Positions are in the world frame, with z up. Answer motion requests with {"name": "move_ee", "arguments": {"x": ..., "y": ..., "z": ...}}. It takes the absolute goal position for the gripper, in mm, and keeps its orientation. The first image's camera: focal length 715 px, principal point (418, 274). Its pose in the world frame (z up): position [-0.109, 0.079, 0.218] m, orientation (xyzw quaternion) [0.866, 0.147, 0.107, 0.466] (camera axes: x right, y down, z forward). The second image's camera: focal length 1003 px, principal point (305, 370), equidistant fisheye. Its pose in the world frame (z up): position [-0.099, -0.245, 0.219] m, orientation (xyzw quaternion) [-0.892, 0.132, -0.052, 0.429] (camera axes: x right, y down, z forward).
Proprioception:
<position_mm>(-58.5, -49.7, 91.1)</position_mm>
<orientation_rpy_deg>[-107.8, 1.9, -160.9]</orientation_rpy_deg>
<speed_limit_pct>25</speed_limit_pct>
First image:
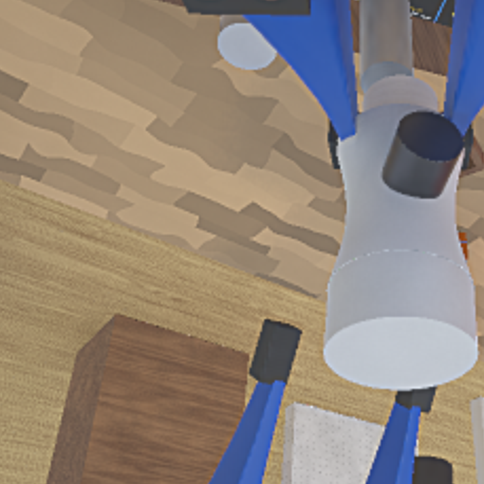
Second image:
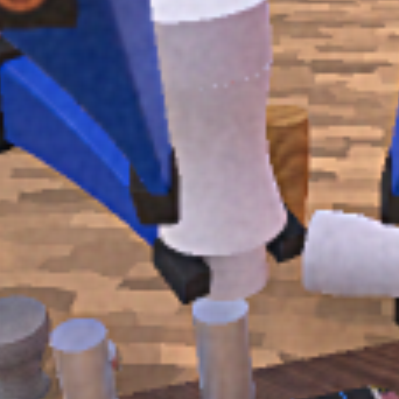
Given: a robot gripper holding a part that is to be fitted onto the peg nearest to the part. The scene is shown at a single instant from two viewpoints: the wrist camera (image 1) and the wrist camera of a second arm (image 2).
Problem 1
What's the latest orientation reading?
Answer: [-107.8, 1.9, -160.9]

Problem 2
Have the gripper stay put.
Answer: {"name": "move_ee", "arguments": {"x": -58.5, "y": -49.7, "z": 91.1}}
